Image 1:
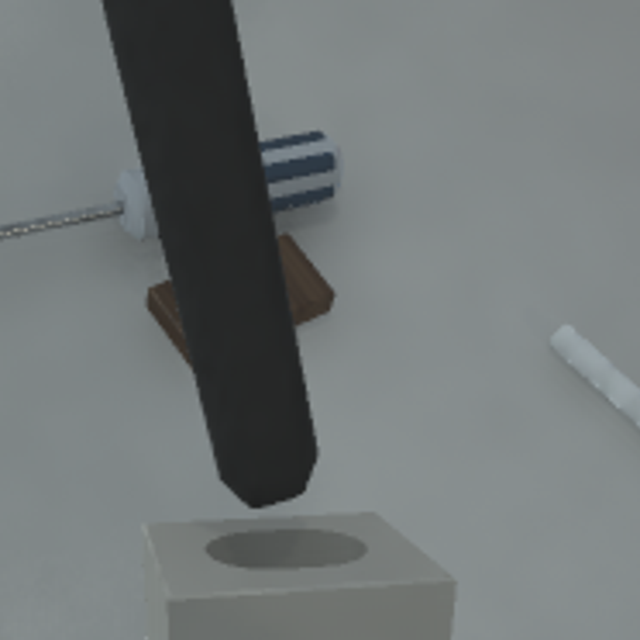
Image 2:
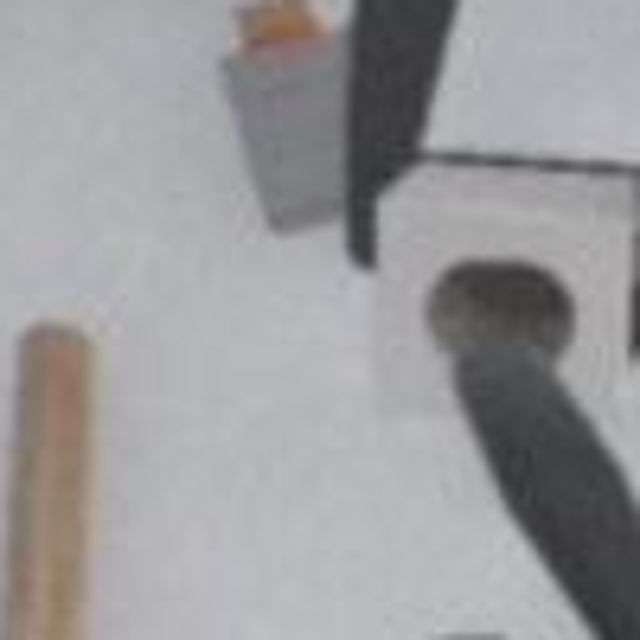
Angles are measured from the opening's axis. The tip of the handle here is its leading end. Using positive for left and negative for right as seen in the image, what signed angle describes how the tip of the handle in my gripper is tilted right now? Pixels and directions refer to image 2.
13°

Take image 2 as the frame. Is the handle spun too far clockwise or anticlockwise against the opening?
anticlockwise

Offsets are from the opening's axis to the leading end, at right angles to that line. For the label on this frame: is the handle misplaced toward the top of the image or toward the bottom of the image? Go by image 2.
Bottom

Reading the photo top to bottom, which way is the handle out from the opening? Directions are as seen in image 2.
Toward the bottom

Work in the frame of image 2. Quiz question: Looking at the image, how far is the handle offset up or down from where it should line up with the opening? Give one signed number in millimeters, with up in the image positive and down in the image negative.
-5.3 mm
